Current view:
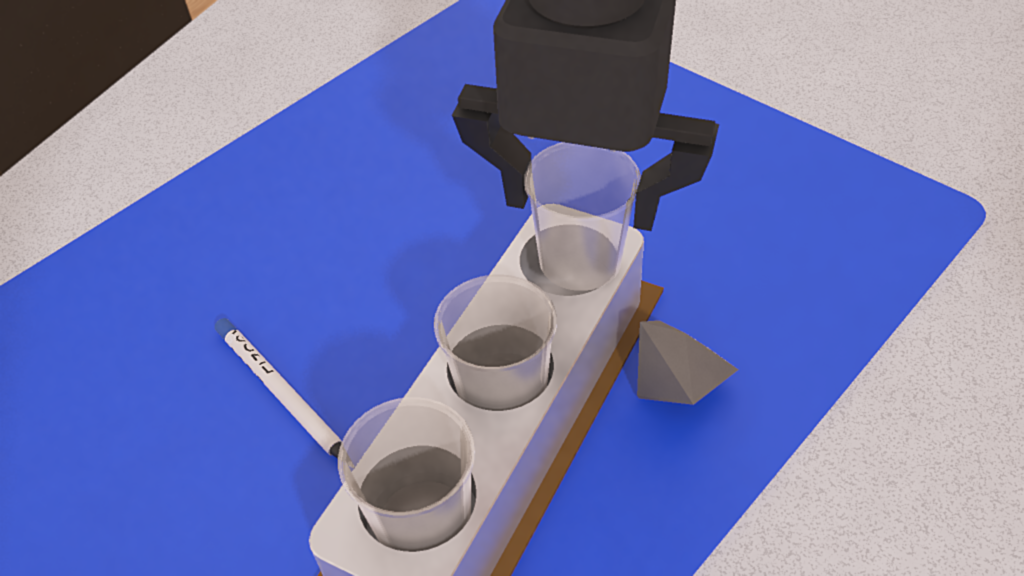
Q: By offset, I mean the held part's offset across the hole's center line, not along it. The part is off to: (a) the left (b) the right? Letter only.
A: b

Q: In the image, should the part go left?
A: Yes

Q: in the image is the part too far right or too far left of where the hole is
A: too far right

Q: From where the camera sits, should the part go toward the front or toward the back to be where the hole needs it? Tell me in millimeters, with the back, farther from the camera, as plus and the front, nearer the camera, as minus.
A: +1.5 mm

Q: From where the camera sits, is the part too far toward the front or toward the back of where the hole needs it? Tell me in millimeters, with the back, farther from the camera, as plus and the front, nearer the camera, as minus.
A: -1.5 mm

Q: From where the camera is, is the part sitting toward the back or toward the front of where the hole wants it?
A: front
